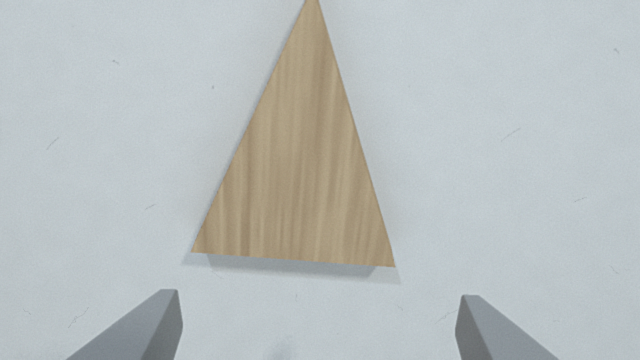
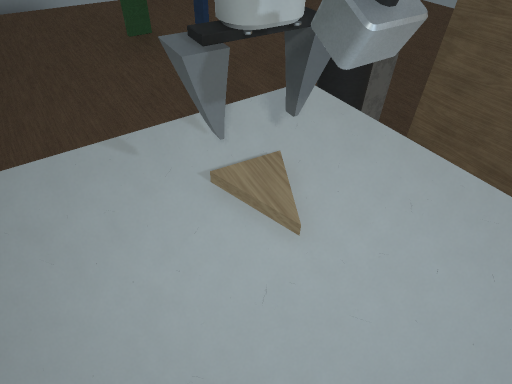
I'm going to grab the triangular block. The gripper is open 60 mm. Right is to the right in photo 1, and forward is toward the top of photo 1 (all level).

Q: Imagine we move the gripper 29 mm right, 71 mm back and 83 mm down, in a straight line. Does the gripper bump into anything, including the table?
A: Yes
